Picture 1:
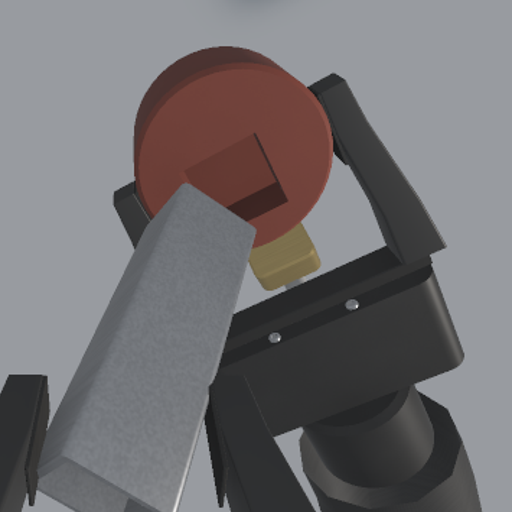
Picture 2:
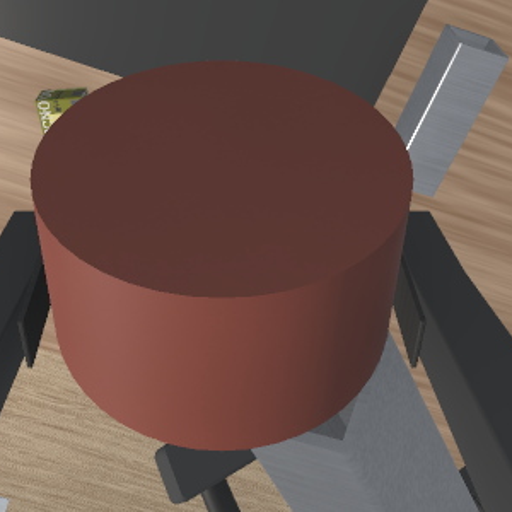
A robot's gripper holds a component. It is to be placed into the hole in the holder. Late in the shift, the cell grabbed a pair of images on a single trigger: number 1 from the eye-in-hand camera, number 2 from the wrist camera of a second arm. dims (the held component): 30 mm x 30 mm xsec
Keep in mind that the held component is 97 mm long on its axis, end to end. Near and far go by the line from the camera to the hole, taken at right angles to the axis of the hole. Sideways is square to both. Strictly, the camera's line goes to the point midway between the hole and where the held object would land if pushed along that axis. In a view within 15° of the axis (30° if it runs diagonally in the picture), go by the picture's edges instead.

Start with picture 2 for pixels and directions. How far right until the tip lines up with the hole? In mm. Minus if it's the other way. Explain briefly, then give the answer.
Tip at [311, 374], hole at [235, 318]
Gap along the axis ≈ 17.5 mm
Pushed straight in, it lands at [316, 320]
Its miss has a component of 80.5 px right
Scale that way ≈ 4.73 px/mm
Offset = 80.5 / 4.73 = 17.0 mm
Answer: -17.0
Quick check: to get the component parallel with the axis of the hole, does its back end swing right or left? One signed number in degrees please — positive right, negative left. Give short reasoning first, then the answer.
Tip at [311, 374]
50 mm back along its center line: [386, 505]
If it were straight, that would be at [298, 499]
The difference has a component of 86.5 px right
At about 3.98 px/mm, that's 86.5 / 3.98 = 21.7 mm
Its back end leans asin(21.7 / 50) = 26° that way, so its tip points left
Answer: -26
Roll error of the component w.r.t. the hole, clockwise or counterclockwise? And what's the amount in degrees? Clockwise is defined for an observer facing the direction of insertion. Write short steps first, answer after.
Across its tip, its midline runs from [285, 438] to [333, 319]
Matched to the hole, that would run from [319, 437] to [304, 322]
So it's rolled about 29° counterclockwise
Answer: counterclockwise, 29°
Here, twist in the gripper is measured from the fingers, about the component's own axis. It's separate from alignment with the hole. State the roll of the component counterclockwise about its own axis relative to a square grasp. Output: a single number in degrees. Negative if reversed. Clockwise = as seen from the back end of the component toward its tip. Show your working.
Across its tip, its midline runs from [285, 438] to [333, 319]
Square in the fingers, that would run from [261, 423] to [356, 328]
So it's rolled about 27° clockwise
Answer: -27
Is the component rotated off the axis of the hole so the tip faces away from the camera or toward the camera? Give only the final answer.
away
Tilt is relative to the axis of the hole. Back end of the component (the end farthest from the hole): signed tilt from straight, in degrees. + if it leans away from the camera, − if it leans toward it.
-2°
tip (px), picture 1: [198, 230]
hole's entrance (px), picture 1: [234, 187]
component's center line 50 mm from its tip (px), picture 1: [154, 342]
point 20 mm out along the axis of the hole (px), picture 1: [243, 209]
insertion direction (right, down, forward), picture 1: [0.02, -0.47, 0.88]
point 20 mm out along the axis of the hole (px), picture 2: [235, 379]
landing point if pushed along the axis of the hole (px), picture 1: [193, 209]
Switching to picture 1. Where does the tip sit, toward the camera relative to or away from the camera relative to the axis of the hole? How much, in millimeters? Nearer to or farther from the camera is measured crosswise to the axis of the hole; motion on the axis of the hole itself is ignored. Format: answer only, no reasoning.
away, 3.2 mm
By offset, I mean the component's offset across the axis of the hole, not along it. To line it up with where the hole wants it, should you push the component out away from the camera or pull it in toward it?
Pull in
